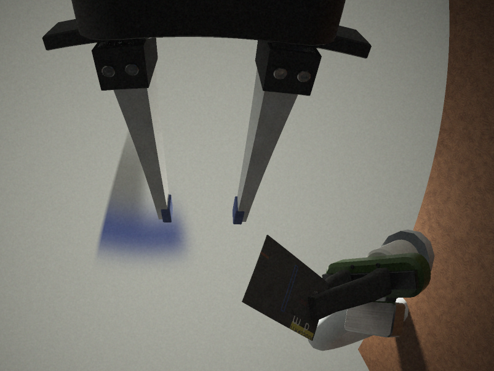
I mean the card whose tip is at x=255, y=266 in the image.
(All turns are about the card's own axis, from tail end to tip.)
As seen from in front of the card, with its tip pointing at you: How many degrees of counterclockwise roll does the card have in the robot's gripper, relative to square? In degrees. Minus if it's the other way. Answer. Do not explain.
6
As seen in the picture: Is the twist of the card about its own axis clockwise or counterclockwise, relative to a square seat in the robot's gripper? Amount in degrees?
counterclockwise, 6°
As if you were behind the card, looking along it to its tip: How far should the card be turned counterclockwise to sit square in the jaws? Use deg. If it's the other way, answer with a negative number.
6
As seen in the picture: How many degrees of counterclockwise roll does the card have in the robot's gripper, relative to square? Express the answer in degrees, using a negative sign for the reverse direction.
6
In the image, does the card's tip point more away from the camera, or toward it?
toward
